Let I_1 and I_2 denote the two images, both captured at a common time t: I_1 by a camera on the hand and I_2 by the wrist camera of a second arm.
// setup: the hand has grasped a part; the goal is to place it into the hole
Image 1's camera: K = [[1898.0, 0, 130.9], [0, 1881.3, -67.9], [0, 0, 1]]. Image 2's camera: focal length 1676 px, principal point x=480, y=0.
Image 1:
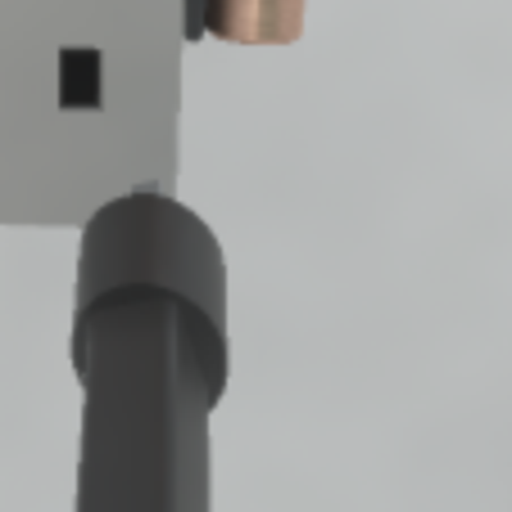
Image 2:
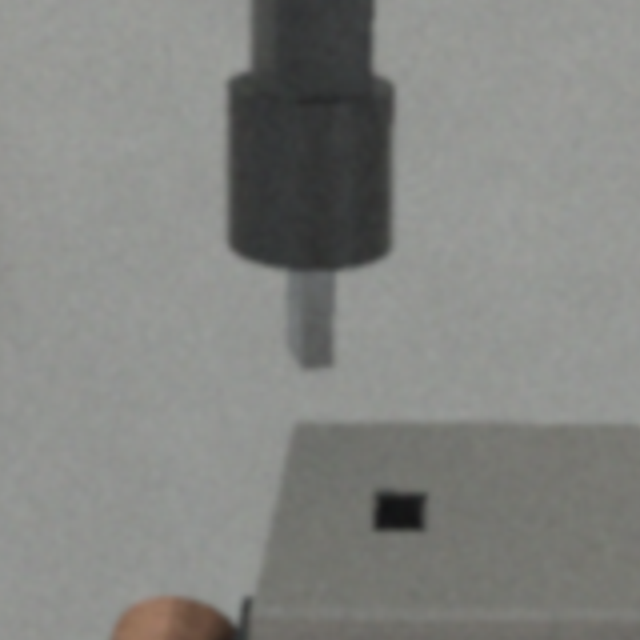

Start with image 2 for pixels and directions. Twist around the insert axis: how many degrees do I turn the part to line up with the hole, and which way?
17°, clockwise
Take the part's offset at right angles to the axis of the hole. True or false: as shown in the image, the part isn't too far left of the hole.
False
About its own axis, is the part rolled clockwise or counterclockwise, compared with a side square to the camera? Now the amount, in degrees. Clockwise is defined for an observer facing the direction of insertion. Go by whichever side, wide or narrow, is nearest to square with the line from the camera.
counterclockwise, 13 deg
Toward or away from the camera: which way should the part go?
Toward the camera
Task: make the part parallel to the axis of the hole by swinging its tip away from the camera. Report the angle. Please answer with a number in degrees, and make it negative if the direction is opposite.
0
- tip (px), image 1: x=154, y=205
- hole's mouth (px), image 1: x=80, y=79
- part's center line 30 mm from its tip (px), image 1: x=147, y=419
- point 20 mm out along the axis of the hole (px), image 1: x=68, y=197
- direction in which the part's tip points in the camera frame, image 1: [0.03, -0.46, 0.89]
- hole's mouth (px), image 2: x=399, y=511
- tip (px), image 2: x=309, y=357
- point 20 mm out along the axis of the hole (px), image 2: x=402, y=259
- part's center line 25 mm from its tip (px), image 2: x=310, y=53
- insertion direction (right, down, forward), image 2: [-0.02, 0.99, 0.14]
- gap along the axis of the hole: 9.3 mm
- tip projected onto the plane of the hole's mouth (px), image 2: x=309, y=466
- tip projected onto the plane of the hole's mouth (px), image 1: x=155, y=150
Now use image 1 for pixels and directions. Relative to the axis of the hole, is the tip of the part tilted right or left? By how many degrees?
0 deg
